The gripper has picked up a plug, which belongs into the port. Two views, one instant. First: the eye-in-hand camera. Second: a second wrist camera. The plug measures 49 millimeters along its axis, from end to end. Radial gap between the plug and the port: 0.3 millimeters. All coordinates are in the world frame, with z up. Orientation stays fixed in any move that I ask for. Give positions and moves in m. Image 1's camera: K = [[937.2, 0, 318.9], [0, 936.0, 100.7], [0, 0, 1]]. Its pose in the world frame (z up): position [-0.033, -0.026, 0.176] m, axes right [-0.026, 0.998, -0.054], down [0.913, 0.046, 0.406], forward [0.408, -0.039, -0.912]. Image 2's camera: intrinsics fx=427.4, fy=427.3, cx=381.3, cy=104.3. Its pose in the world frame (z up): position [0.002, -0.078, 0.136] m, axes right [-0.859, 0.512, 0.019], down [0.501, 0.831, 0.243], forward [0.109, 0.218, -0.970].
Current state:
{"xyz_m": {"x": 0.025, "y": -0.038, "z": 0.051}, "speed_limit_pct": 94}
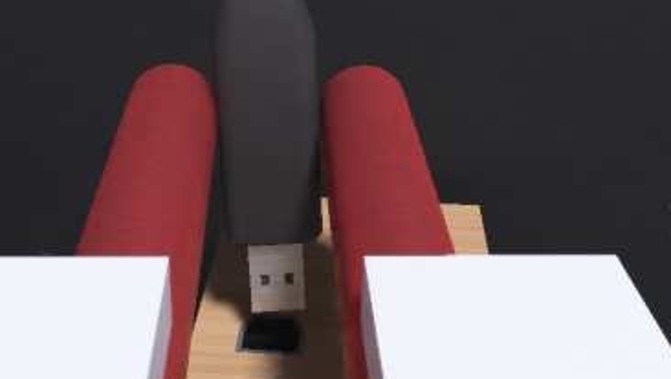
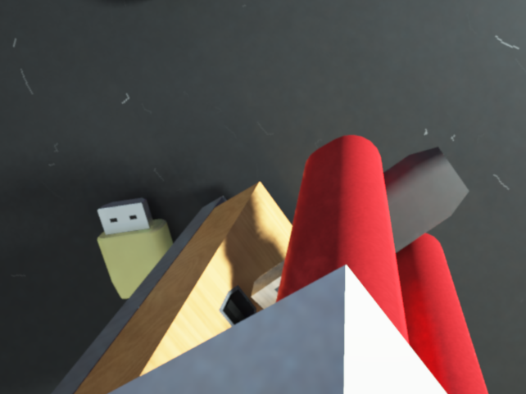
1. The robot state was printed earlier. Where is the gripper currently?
{"x": 0.025, "y": -0.038, "z": 0.051}
